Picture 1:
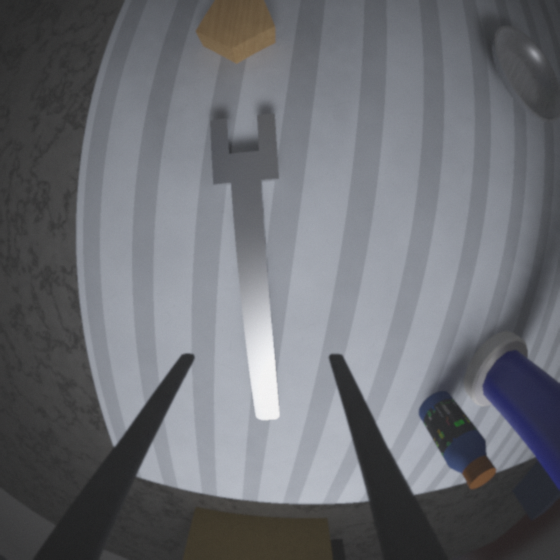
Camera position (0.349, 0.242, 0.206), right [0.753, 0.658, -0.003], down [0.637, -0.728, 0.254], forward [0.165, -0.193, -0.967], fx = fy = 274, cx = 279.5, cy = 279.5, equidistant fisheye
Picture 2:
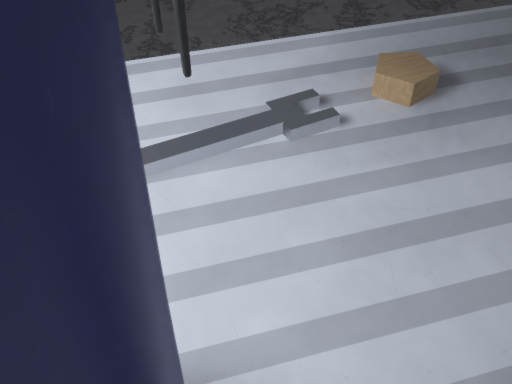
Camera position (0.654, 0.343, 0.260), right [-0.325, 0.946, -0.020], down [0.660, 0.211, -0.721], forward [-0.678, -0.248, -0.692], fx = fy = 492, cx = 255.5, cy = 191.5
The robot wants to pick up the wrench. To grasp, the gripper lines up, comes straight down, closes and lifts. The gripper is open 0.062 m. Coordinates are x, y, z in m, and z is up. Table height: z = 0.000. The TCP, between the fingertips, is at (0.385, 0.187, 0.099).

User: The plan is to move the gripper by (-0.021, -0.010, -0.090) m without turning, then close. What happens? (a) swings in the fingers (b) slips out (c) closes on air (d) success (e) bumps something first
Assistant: d

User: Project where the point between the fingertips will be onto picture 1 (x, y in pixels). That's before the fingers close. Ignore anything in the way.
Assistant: (239, 288)
